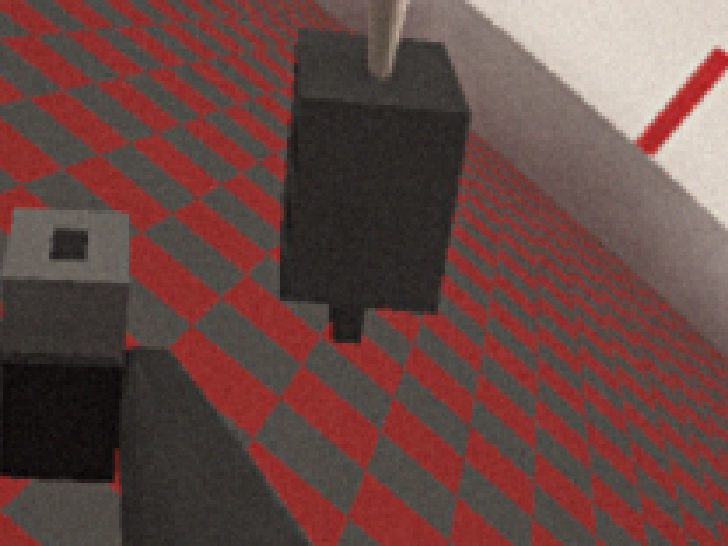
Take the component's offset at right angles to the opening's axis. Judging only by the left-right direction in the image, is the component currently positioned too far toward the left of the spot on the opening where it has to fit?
No
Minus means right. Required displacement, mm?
26.0 mm
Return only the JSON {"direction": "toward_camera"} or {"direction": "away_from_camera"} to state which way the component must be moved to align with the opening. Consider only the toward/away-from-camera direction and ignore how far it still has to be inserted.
{"direction": "away_from_camera"}
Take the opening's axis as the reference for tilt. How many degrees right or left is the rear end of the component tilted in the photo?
2° left.
